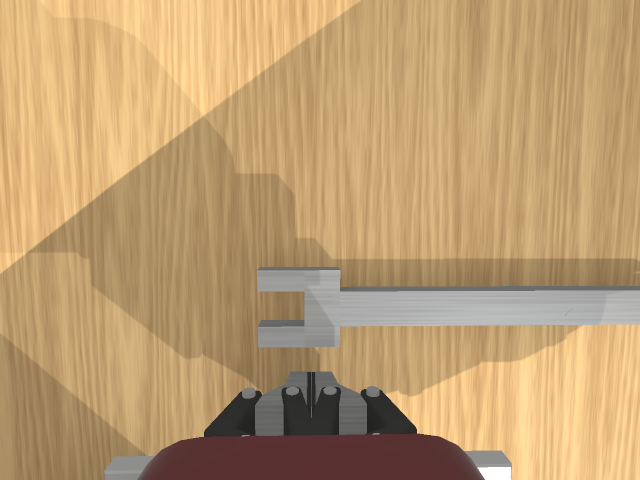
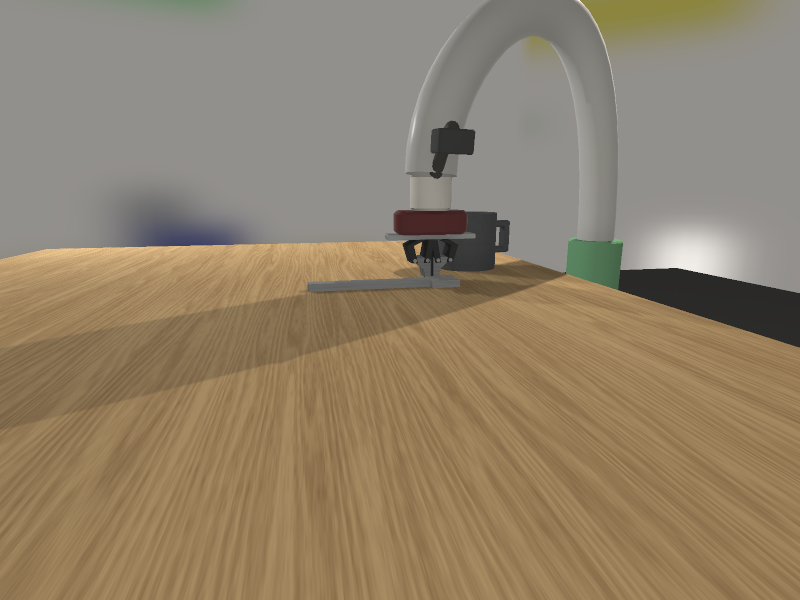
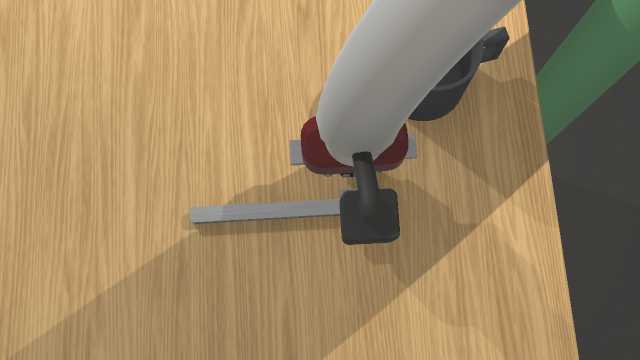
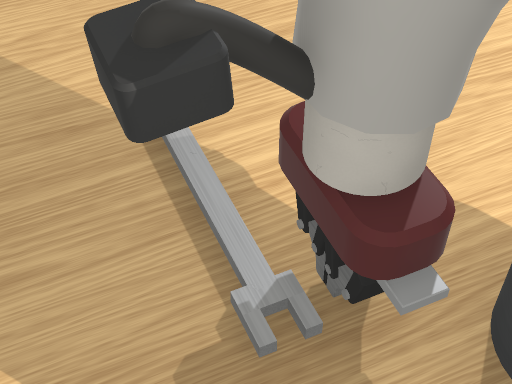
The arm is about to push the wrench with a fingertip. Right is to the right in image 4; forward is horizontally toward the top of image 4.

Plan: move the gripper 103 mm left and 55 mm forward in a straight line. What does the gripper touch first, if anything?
The wrench
